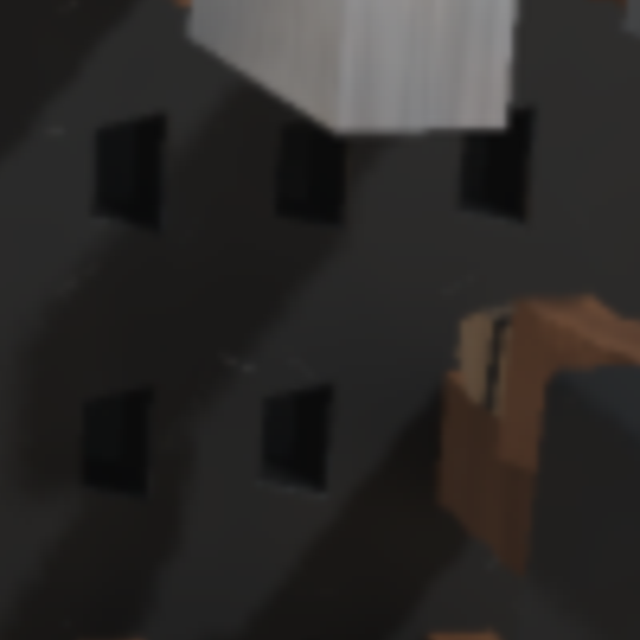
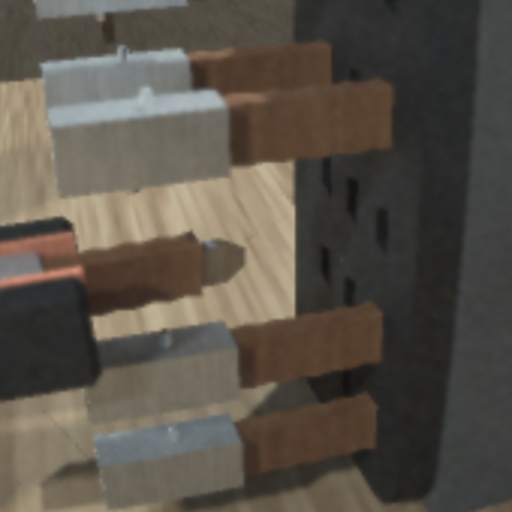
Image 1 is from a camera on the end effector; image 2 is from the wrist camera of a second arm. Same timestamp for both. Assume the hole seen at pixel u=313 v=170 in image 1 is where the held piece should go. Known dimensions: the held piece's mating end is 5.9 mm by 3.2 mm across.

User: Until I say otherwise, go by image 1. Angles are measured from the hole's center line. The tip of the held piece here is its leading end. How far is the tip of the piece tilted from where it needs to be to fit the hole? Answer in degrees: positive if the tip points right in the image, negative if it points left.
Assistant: -6.5°

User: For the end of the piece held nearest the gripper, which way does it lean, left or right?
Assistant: right

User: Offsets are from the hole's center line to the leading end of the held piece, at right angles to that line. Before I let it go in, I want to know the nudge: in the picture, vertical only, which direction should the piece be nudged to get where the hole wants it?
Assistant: Up

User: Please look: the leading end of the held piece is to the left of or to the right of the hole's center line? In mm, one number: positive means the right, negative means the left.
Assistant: 3

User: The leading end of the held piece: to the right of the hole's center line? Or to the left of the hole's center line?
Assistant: right
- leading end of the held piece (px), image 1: [472, 337]
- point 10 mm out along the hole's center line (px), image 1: [378, 215]
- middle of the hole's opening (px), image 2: [351, 198]
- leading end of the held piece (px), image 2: [244, 254]
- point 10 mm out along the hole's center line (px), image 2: [285, 208]
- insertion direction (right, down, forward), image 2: [0.96, -0.12, 0.27]
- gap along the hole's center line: 17 mm
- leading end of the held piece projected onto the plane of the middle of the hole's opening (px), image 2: [357, 235]
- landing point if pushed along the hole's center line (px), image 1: [354, 248]

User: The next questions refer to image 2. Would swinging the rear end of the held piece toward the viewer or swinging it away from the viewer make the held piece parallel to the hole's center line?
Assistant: away

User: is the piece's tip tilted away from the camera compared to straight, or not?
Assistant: yes
